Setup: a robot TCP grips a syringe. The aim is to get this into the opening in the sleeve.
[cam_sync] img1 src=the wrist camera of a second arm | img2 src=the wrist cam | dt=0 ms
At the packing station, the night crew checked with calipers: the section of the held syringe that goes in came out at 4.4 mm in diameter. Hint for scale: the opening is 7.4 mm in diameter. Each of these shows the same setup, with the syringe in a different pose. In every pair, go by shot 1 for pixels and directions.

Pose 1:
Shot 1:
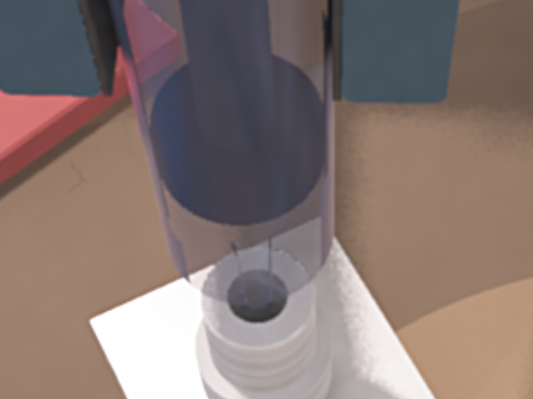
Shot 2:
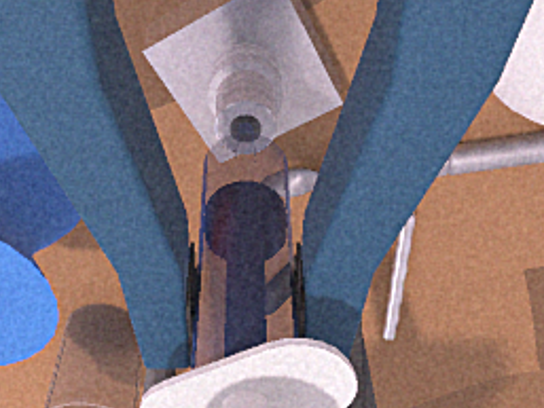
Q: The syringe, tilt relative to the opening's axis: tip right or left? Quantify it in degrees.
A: 0 degrees

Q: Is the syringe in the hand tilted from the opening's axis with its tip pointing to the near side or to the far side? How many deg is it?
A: 0 degrees
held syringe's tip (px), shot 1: [257, 295]
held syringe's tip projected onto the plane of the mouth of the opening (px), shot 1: [257, 296]
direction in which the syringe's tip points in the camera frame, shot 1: [0.00, 0.45, 0.89]

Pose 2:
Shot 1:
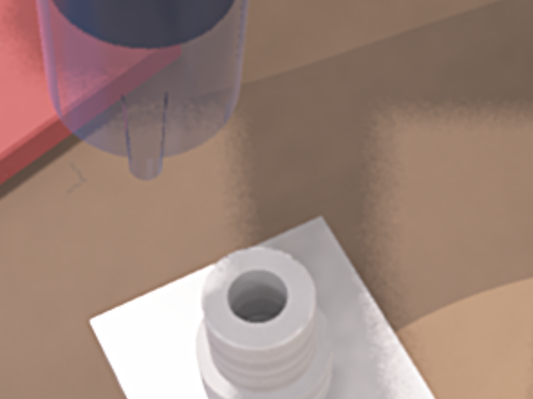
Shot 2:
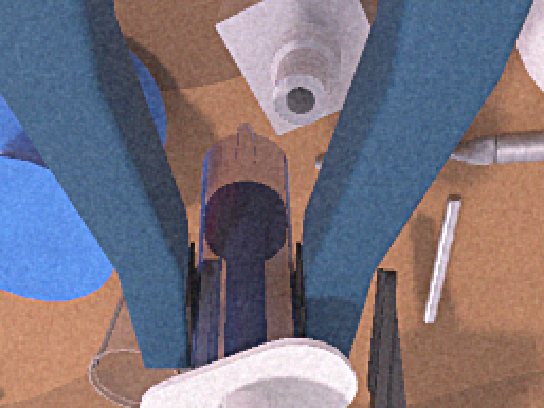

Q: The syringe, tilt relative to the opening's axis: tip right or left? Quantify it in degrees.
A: left, 7 degrees

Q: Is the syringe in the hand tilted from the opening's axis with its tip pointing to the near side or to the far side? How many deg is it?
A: far side, 2 degrees
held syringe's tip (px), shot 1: [145, 166]
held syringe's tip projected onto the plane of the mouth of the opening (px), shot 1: [168, 262]
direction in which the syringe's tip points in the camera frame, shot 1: [-0.12, 0.45, 0.89]
